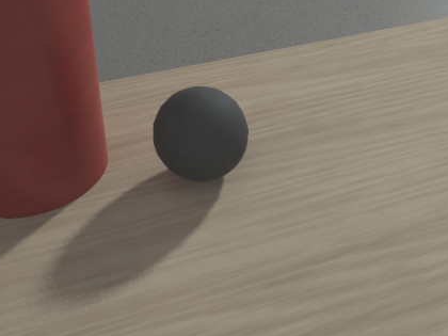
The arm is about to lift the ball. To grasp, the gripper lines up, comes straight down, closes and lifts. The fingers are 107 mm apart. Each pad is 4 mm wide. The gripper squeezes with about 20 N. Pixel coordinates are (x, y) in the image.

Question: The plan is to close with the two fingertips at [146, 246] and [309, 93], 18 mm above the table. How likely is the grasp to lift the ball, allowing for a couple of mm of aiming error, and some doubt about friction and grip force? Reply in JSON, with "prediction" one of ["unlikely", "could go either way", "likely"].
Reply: {"prediction": "unlikely"}
